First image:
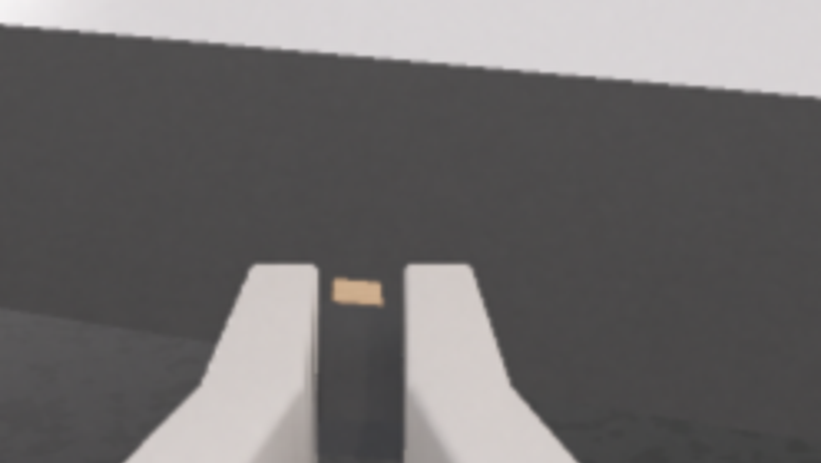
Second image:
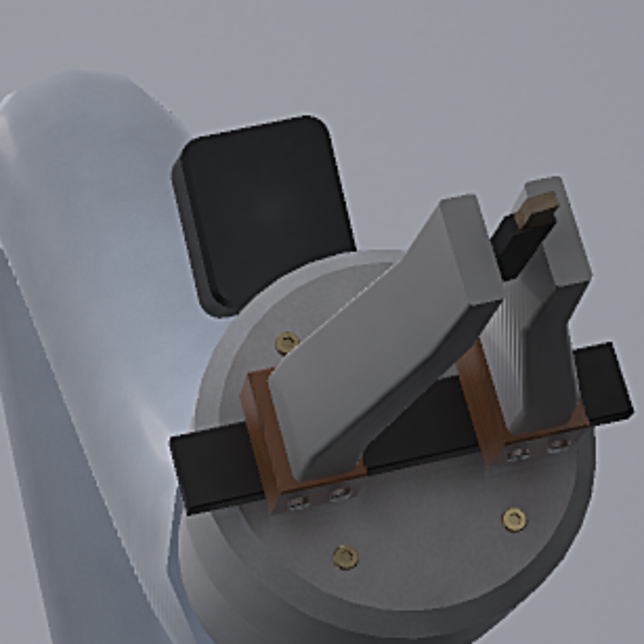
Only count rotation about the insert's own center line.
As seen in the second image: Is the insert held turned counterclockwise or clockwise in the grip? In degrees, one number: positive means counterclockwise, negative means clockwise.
6
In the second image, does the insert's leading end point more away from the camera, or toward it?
Toward
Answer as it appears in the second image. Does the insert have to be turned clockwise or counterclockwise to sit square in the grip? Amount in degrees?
Clockwise, 6°
